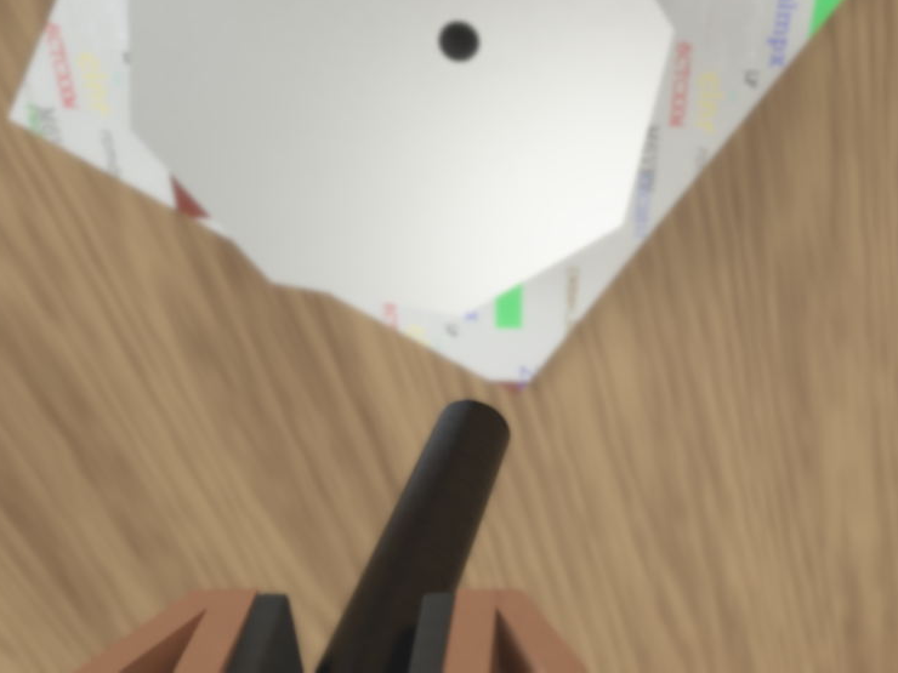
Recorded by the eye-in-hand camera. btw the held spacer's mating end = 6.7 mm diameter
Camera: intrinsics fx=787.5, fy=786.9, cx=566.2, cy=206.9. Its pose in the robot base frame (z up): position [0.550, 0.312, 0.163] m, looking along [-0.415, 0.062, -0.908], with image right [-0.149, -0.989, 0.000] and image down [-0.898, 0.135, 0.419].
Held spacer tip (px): [474, 430]
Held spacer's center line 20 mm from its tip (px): [389, 631]
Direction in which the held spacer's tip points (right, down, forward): [0.17, -0.41, 0.89]
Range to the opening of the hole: 13.3 cm
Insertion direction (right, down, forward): [0.00, -0.42, 0.91]
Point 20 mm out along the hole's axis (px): [441, 74]
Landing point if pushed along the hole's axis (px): [519, 143]
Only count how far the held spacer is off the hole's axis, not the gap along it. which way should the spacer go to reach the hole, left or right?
left
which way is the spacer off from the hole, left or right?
right
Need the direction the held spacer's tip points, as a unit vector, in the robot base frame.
[-0.03, -0.17, -0.98]
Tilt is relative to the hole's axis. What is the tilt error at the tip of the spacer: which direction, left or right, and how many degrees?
Right, 9°
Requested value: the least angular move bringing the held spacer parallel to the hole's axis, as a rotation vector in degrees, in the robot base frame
[10, -2, 0]
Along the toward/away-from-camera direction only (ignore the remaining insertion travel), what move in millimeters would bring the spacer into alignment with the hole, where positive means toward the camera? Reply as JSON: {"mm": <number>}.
{"mm": 13.8}
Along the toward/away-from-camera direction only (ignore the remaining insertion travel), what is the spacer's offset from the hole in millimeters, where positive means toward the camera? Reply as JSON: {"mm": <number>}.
{"mm": -13.8}
